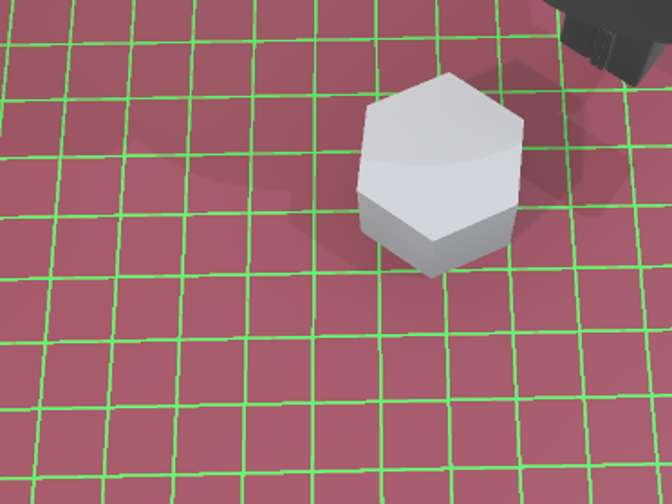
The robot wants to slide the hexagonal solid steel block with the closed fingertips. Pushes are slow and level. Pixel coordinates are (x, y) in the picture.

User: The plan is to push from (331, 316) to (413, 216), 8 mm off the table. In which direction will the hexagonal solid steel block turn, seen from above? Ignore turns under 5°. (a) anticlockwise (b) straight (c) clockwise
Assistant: b
